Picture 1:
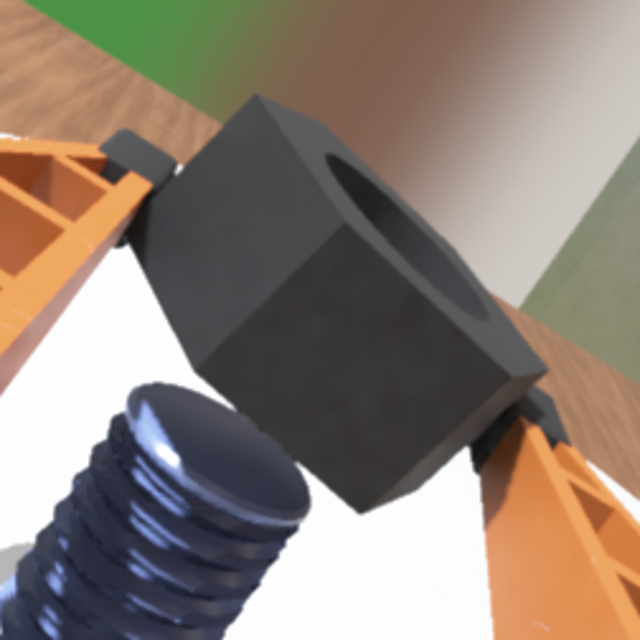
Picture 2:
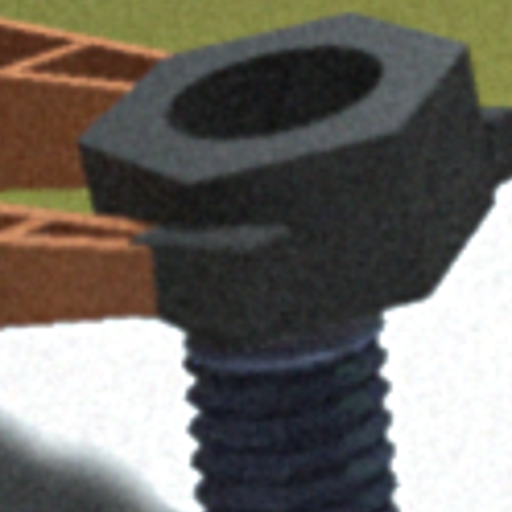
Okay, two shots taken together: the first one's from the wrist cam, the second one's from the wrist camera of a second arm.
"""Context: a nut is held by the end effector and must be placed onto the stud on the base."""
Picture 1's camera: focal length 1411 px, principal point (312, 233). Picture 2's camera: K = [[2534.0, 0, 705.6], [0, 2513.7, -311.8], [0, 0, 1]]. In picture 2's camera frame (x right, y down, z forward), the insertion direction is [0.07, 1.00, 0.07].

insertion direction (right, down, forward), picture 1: [-0.54, 0.82, 0.20]
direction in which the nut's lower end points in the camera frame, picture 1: [-0.70, 0.69, 0.19]
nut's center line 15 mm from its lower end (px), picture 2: (284, 134)
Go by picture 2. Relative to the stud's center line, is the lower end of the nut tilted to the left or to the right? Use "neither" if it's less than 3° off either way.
right
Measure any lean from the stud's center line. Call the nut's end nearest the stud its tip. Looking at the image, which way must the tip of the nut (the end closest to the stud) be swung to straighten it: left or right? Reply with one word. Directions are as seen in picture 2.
left
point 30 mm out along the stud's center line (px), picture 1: (379, 211)
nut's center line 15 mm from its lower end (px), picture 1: (371, 272)
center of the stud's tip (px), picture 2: (283, 323)
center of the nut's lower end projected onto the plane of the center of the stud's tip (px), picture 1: (231, 430)
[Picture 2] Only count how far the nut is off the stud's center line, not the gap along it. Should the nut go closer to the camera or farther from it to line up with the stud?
Farther
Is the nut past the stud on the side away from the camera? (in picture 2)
No
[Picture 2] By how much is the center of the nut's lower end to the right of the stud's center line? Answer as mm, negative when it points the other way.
4
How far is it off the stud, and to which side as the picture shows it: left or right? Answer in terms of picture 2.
4 mm to the right
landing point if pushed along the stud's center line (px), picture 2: (316, 326)
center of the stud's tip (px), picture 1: (224, 444)
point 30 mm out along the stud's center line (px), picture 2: (262, 68)
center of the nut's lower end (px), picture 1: (273, 367)
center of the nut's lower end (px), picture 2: (310, 253)
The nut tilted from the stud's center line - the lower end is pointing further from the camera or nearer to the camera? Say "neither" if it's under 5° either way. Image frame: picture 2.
further
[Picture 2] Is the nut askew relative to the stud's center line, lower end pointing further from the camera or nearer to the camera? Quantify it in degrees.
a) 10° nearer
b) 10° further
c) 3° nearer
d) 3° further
b
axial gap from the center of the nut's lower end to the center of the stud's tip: 9 mm
